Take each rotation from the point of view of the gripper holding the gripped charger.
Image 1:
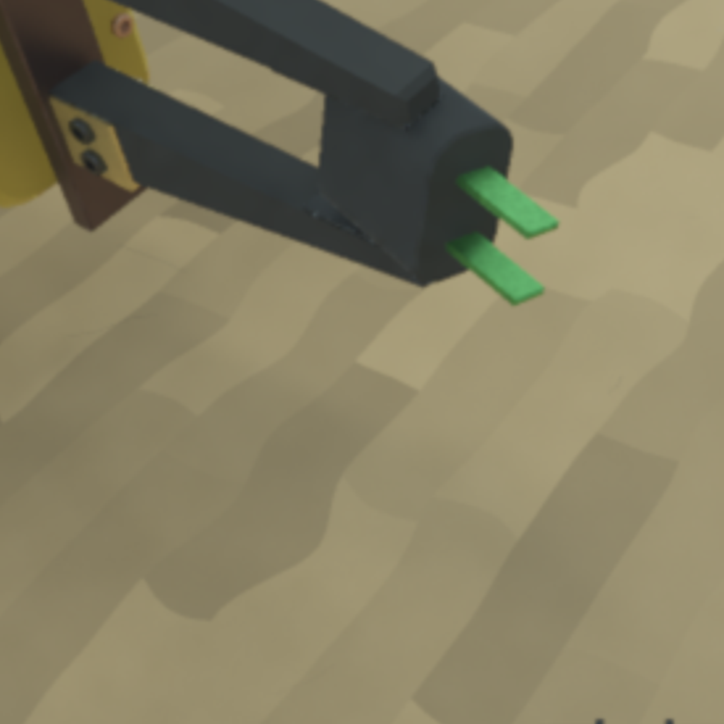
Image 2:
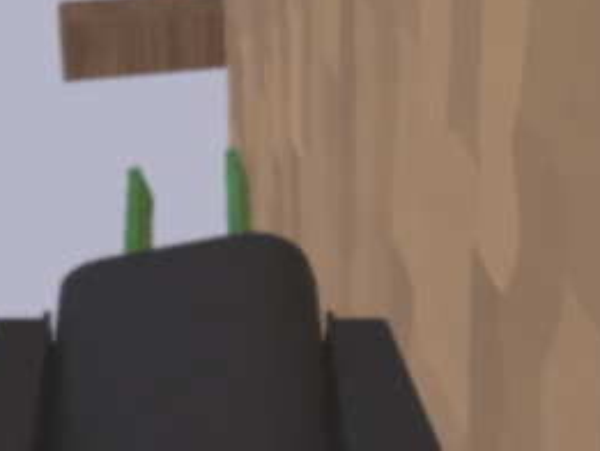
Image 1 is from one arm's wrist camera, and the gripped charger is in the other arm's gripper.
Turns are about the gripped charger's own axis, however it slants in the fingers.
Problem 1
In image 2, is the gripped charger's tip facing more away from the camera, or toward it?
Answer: away
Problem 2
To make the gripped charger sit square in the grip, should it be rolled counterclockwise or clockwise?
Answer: clockwise
